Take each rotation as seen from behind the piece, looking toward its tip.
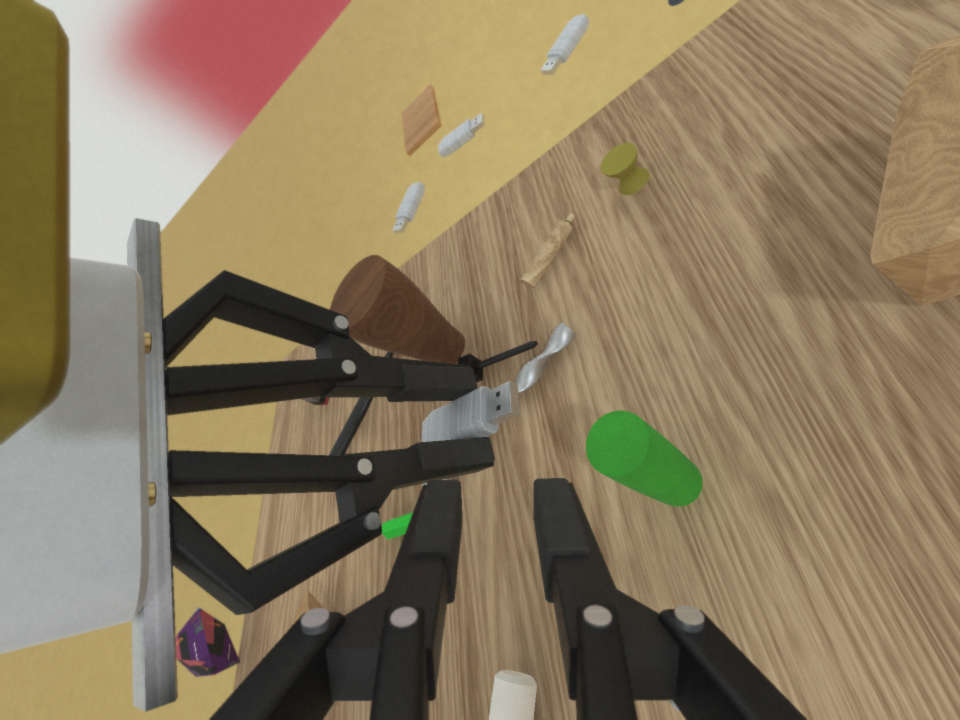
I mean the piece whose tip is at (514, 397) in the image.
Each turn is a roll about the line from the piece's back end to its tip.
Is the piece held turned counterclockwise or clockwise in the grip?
Counterclockwise
